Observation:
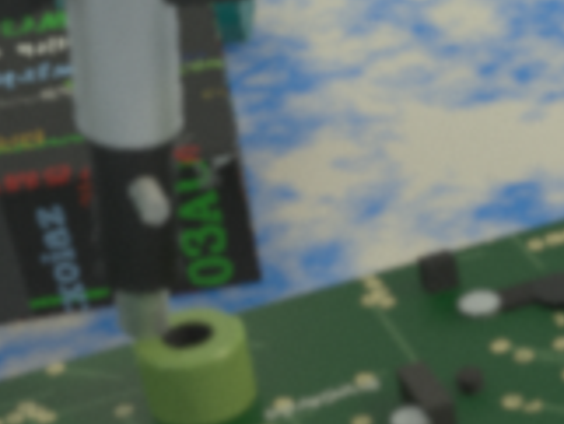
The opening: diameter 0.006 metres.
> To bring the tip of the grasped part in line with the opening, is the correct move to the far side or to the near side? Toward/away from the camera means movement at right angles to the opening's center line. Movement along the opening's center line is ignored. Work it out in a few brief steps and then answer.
Tip at [144, 325], opening at [187, 335]
Gap along the axis ≈ 1.0 mm
Pushed straight in, it lands at [146, 333]
Its miss has a component of 10.6 px to the far side
Scale that way ≈ 4.63 px/mm
Offset = 10.6 / 4.63 = 2.3 mm
Answer: near side
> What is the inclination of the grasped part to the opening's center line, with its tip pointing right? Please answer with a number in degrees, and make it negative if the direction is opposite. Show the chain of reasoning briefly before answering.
Tip at [144, 325]
30 mm back along its center line: [126, 78]
If it were straight, that would be at [77, 71]
The difference has a component of 45.5 px right
At about 10.17 px/mm, that's 45.5 / 10.17 = 4.5 mm
Its back end leans asin(4.5 / 30) = 9° that way, so its tip points left
Answer: -9
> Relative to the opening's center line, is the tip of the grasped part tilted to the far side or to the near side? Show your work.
If it were straight, the grasped part would be seen about 60° from end-on
It's seen about 55° from end-on
Its back end leans 60 - 55 = 5° to the near side, so its tip points to the far side
Answer: far side
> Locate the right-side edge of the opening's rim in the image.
[214, 329]
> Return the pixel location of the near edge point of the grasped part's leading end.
[147, 340]
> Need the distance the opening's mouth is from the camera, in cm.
22.7 cm
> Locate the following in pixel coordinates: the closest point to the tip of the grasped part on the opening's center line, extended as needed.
[185, 327]
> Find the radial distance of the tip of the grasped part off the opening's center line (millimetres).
4.9
